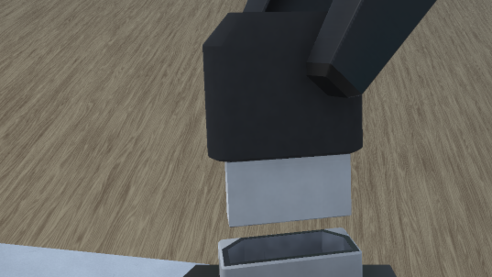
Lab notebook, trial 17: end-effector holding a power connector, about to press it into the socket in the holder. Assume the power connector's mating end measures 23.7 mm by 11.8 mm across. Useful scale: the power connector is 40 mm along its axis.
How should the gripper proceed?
It's lined up and straight, so push it straight in.
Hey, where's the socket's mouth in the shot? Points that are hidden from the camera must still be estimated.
[288, 245]
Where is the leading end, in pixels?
[287, 212]
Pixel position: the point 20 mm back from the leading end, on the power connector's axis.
[284, 114]
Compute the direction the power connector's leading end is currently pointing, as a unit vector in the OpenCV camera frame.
[0.01, 0.99, 0.14]
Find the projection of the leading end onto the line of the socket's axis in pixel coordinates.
[287, 212]
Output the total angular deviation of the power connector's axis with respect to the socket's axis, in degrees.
0
